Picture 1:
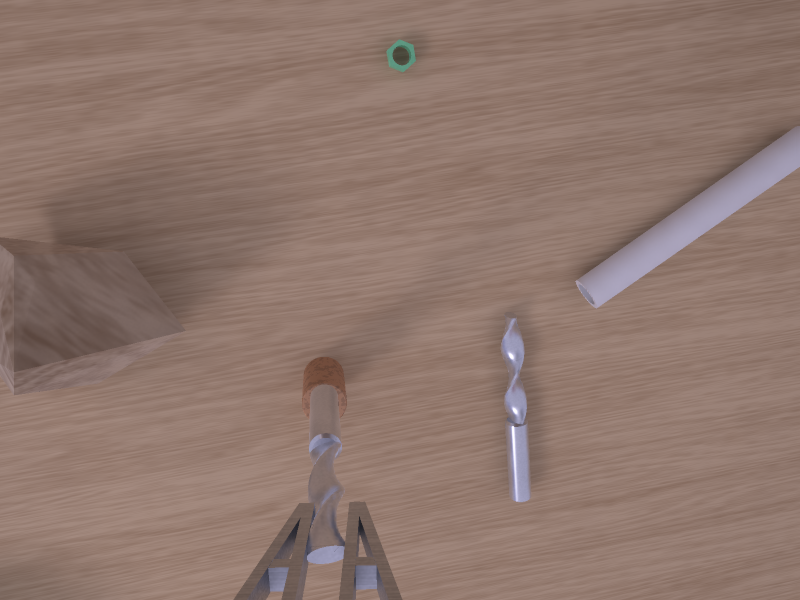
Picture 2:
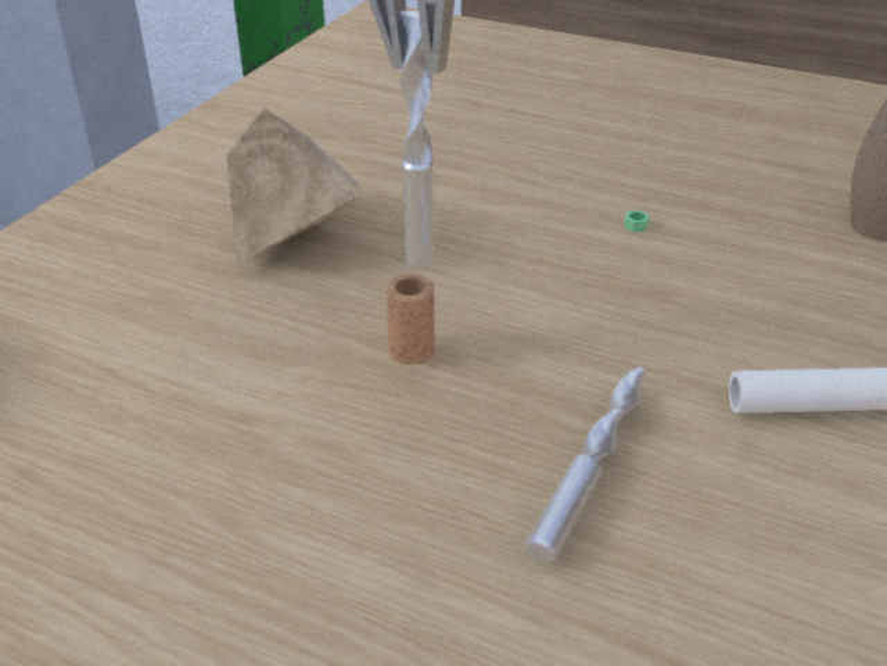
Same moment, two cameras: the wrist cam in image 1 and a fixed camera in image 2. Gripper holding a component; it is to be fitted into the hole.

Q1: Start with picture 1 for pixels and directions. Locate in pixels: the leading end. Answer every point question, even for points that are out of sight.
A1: [324, 396]
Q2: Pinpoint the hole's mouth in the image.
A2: [324, 404]
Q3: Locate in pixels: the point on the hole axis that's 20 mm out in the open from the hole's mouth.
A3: [325, 428]
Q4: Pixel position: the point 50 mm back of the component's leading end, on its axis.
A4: [326, 467]
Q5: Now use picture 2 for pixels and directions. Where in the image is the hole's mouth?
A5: [410, 286]
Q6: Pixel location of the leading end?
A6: [419, 261]
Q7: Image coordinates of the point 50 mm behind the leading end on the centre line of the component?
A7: [416, 131]
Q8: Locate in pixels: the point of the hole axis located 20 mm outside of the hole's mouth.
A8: [408, 238]
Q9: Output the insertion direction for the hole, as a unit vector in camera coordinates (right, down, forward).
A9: [0.00, 0.80, 0.60]
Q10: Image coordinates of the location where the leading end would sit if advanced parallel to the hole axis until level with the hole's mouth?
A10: [420, 277]
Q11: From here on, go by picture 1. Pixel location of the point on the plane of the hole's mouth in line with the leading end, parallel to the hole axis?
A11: [323, 388]
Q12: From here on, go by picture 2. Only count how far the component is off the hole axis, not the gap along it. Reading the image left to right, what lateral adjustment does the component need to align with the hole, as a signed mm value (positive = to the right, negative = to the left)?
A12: -4 mm
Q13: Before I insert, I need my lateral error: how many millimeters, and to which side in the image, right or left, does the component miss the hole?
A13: 4 mm, right
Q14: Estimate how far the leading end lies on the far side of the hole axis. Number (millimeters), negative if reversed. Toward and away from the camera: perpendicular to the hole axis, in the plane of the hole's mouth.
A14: 5
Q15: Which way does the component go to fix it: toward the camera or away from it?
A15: Toward the camera, 5 mm.
